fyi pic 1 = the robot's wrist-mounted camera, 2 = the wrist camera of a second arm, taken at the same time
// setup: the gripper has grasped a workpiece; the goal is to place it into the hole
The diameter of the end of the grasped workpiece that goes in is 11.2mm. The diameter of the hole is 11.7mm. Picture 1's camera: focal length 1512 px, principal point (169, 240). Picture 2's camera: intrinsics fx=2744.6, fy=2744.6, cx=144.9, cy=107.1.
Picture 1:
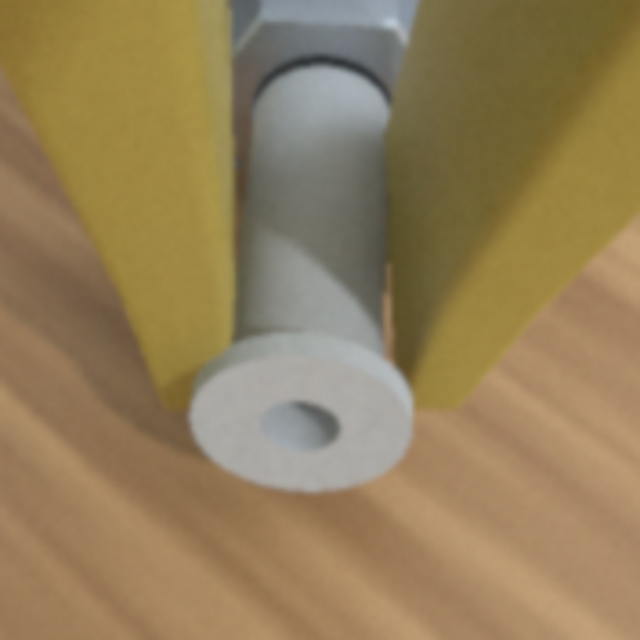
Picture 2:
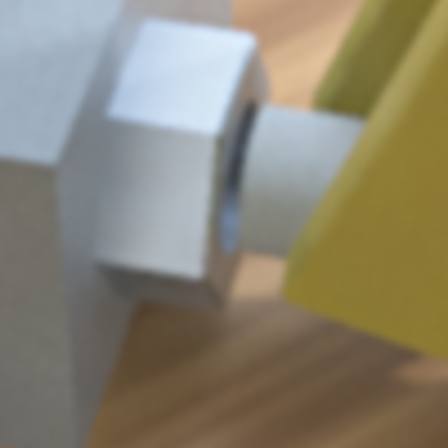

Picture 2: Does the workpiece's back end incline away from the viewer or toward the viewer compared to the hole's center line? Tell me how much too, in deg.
0 degrees
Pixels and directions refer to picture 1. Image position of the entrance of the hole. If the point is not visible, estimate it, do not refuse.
(322, 110)
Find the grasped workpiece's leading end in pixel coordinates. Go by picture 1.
(321, 119)
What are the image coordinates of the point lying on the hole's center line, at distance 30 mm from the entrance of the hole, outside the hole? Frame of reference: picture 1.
(303, 392)
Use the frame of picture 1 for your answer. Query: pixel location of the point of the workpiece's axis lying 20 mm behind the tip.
(309, 299)
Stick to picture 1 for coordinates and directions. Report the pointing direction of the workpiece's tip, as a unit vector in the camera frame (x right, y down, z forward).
[0.12, -0.72, 0.69]
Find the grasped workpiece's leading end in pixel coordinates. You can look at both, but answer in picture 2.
(256, 179)
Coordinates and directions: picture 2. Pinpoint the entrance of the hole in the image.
(240, 176)
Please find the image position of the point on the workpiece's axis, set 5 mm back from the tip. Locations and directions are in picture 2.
(321, 190)
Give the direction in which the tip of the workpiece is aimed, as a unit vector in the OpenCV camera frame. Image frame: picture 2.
[-0.96, -0.16, 0.21]
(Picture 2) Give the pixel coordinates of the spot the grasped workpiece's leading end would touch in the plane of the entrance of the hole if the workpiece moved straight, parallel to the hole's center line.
(240, 176)
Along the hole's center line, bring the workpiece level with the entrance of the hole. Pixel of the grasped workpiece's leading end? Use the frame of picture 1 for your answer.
(322, 110)
